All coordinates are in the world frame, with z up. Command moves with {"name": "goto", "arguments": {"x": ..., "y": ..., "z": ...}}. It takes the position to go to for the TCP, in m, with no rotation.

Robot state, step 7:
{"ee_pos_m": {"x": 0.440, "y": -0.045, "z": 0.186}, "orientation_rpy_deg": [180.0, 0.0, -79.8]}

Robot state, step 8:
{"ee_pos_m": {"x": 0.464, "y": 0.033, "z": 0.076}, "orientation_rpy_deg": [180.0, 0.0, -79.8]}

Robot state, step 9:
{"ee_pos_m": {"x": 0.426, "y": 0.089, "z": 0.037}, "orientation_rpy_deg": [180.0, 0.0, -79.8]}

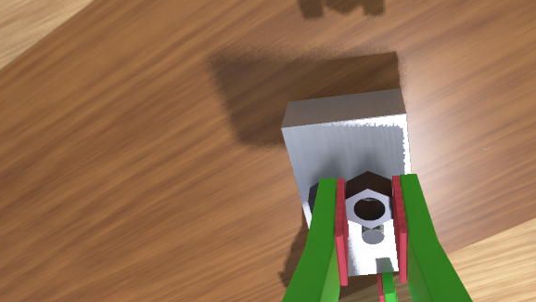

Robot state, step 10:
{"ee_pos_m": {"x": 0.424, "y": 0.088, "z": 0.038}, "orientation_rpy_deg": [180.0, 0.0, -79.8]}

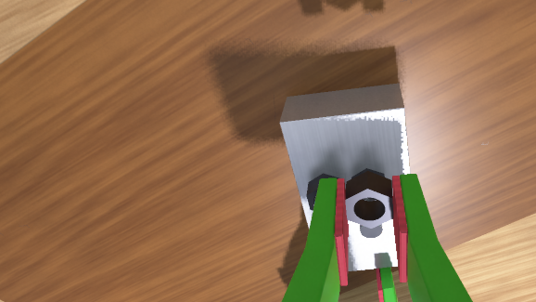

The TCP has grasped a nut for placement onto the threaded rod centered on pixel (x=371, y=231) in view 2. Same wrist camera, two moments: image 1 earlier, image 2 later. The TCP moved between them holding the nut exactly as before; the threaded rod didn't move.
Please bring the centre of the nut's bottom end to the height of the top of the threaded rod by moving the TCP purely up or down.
{"name": "goto", "arguments": {"x": 0.424, "y": 0.088, "z": 0.029}}
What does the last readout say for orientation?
[180.0, 0.0, -79.8]
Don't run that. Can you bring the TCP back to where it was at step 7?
{"name": "goto", "arguments": {"x": 0.440, "y": -0.045, "z": 0.186}}
